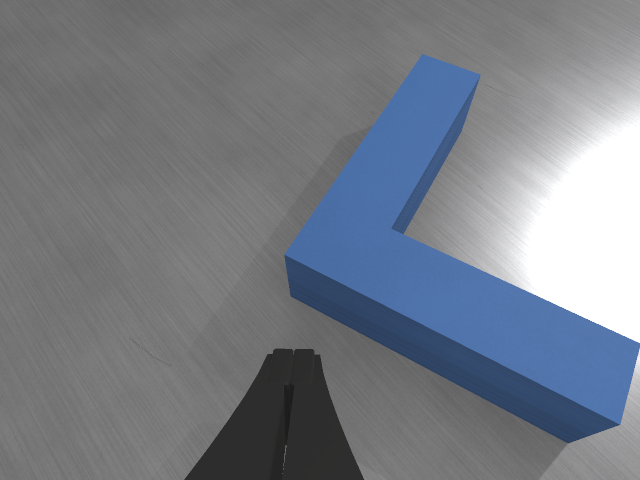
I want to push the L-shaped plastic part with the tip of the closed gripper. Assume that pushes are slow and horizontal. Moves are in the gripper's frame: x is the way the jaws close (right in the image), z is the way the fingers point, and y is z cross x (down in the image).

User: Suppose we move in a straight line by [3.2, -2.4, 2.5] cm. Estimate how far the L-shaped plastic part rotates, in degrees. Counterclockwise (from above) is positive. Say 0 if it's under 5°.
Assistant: 0

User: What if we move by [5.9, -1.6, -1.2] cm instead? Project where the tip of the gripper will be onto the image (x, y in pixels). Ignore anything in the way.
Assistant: [503, 353]
